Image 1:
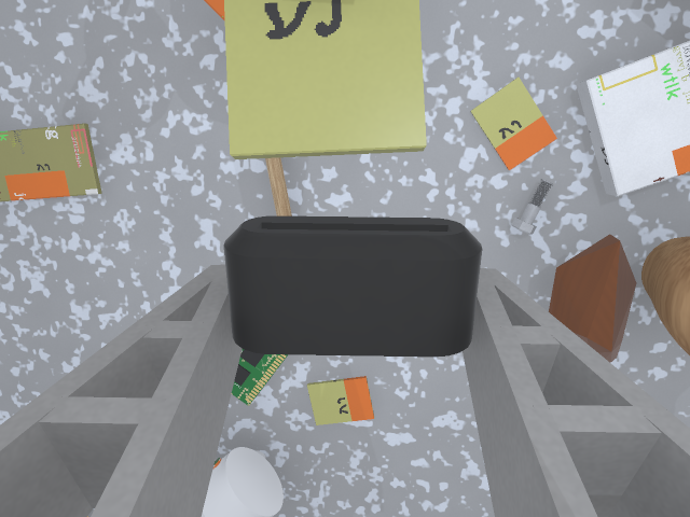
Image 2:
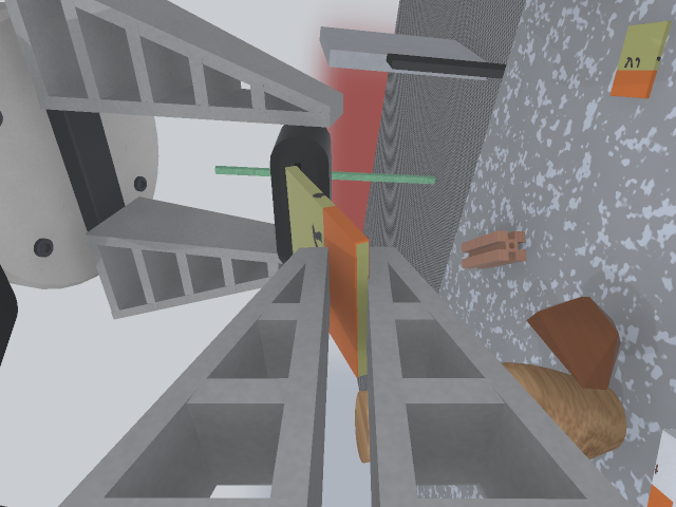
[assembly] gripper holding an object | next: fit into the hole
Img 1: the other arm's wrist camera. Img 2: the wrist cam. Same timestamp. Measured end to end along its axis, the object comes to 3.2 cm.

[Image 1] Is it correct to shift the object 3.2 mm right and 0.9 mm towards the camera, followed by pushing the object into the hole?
No. Tilt the object's tail end 3 degrees right and 23 degrees towards the camera, pivoting on its leading end. Then make that move, and push it straight in.
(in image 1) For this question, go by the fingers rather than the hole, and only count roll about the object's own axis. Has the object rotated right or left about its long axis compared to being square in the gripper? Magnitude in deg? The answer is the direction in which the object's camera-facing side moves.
right, 1 degree
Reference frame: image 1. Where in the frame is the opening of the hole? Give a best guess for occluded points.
(354, 226)
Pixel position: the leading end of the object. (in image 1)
(328, 153)
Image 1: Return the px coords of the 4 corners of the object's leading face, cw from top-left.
(229, 155), (426, 147), (424, 151), (234, 160)
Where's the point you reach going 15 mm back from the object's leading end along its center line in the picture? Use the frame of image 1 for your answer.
(323, 35)
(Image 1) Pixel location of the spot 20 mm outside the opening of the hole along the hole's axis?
(356, 59)
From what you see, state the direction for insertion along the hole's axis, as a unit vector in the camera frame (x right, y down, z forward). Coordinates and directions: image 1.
[-0.01, 0.93, 0.36]
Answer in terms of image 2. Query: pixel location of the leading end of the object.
(295, 224)
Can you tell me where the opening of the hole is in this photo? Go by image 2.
(296, 216)
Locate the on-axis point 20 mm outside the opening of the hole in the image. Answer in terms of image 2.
(286, 268)
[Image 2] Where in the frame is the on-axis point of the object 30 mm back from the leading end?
(357, 307)
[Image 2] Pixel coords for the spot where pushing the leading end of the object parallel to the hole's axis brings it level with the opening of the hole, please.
(299, 203)
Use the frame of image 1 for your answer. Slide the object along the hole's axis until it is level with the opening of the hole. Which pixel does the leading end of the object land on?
(329, 224)
